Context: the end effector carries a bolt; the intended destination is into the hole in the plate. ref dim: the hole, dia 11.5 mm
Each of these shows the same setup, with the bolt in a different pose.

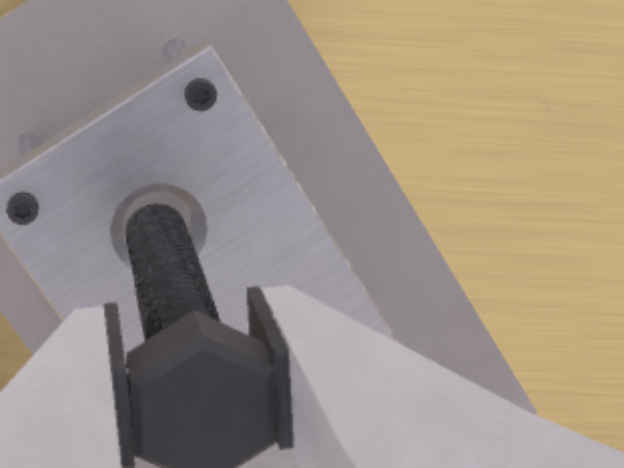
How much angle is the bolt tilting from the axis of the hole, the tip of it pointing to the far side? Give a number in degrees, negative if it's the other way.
0
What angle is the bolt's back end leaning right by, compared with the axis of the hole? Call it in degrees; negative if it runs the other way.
0
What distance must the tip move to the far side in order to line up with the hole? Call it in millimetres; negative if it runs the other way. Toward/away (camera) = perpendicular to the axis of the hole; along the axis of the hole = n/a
+0.2
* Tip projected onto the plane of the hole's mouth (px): [155, 229]

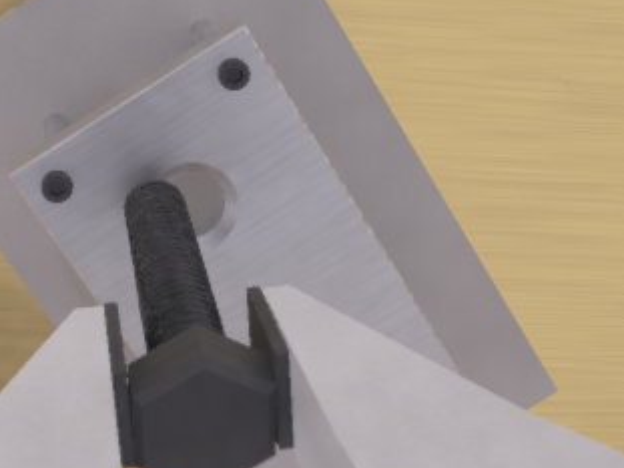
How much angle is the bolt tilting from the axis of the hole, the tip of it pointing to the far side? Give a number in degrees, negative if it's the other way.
-5
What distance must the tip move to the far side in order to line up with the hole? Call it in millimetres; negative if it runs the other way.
+3.1
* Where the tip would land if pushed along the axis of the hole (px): [153, 201]
